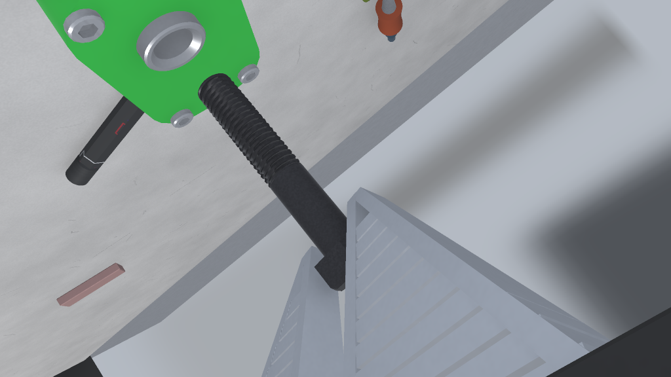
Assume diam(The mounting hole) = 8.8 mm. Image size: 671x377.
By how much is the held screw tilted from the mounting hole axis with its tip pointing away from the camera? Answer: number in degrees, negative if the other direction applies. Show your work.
If it were straight, the held screw would be seen about 64° from end-on
It's seen about 54° from end-on
Its tail end leans 64 - 54 = 10° towards the camera, so its tip points away from the camera
So: 10
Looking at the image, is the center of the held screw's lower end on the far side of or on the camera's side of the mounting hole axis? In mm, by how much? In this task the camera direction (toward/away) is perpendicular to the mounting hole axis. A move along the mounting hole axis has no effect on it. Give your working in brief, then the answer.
Tip at (213, 86), mounting hole at (177, 49)
Gap along the axis ≈ 9.2 mm
Pushed straight in, it lands at (189, 53)
Its miss has a component of 11.1 px away from the camera
Scale that way ≈ 2.69 px/mm
Offset = 11.1 / 2.69 = 4.1 mm
So: Far side, 4.1 mm
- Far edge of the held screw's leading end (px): (219, 95)
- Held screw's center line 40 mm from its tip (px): (329, 229)
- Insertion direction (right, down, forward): [-0.59, -0.80, 0.13]
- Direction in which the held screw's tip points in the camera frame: [-0.62, -0.73, 0.29]
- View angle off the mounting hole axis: 58°
